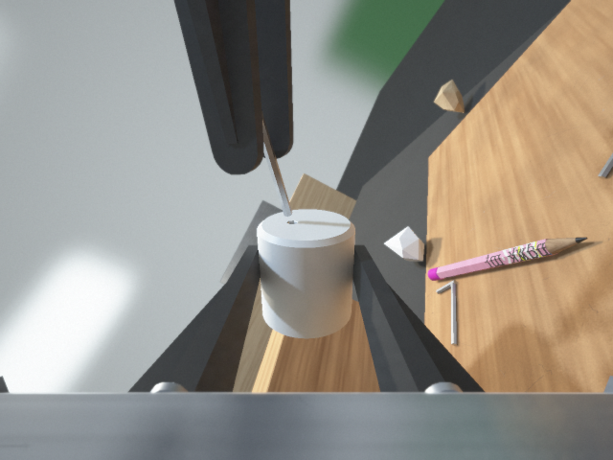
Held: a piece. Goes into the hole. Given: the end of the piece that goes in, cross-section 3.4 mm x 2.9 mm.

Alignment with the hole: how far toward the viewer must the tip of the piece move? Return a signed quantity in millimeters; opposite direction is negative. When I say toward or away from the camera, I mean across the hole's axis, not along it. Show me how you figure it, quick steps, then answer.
Tip at [288, 214], hole at [292, 222]
Gap along the axis ≈ 3.1 mm
Pushed straight in, it lands at [288, 222]
Its miss has a component of 0.3 px away from the viewer
Scale that way ≈ 0.92 px/mm
Offset = 0.3 / 0.92 = 0.3 mm
Final answer: 0.3
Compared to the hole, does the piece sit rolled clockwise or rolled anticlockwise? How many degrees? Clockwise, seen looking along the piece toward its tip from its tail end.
Unclear from this view: probably between 23° clockwise and 29° anticlockwise. A closer look or another angle would help.
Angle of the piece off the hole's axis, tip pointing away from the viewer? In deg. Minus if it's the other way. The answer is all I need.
17
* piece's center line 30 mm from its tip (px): [265, 139]
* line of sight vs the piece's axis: 56°
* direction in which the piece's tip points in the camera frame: [0.21, 0.76, 0.61]
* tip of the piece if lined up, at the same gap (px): [292, 214]
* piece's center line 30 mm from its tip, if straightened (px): [285, 130]
